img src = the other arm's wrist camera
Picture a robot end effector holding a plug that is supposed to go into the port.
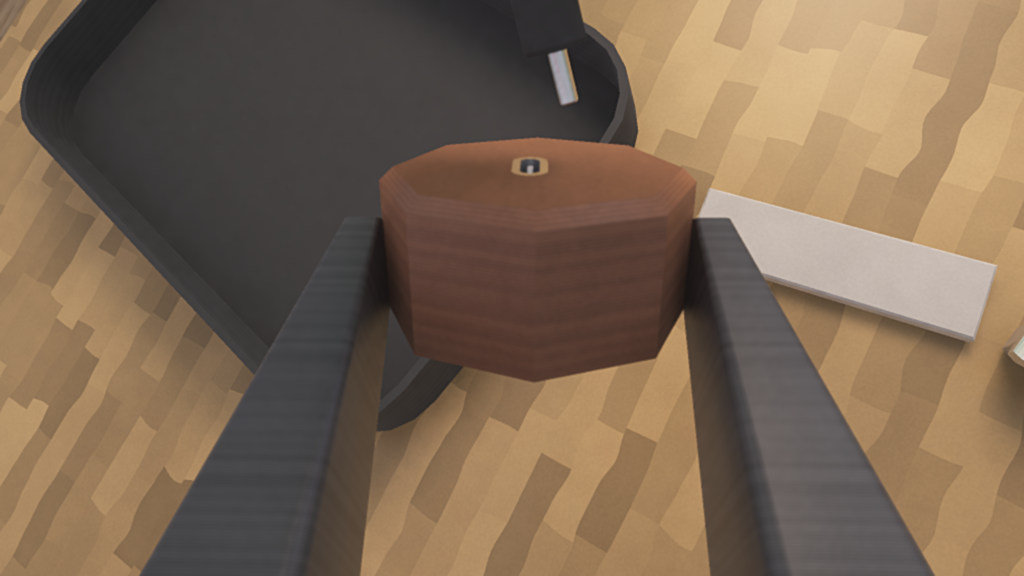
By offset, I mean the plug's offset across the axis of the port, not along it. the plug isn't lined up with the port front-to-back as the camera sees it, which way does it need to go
back, away from the camera
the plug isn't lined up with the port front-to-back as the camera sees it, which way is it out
forward, toward the camera
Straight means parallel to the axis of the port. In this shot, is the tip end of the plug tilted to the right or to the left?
It's tilted to the right.
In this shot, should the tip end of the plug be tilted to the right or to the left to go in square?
It should be tilted to the left.
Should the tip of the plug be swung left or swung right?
It should be swung left.
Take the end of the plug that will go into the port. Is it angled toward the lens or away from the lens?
Toward the lens
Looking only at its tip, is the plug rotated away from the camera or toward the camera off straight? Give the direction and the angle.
Toward the camera, 2.6°
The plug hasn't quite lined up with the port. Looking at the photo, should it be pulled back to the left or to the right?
It should be pulled back to the left.
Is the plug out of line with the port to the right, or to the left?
right
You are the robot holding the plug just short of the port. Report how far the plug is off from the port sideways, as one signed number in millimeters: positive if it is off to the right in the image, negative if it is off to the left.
+5.3 mm
